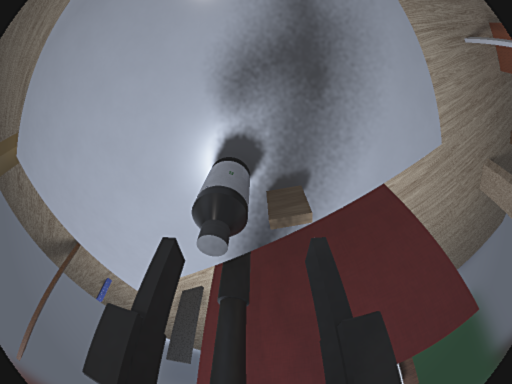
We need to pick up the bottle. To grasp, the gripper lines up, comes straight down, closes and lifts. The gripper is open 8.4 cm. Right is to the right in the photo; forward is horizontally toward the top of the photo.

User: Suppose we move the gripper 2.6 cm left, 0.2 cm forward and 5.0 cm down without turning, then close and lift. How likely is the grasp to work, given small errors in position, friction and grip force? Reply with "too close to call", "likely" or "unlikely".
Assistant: unlikely
